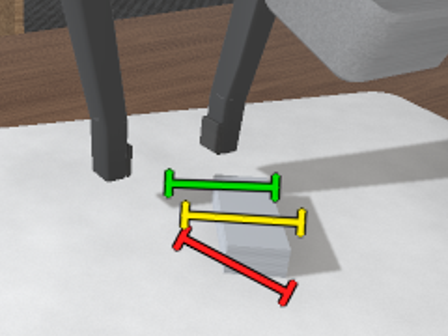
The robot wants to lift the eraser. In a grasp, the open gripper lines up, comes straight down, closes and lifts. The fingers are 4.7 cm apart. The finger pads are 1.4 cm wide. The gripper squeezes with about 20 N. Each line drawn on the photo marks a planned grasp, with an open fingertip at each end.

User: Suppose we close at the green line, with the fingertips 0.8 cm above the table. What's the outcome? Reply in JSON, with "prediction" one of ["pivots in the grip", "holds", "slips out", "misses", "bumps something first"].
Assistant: {"prediction": "holds"}
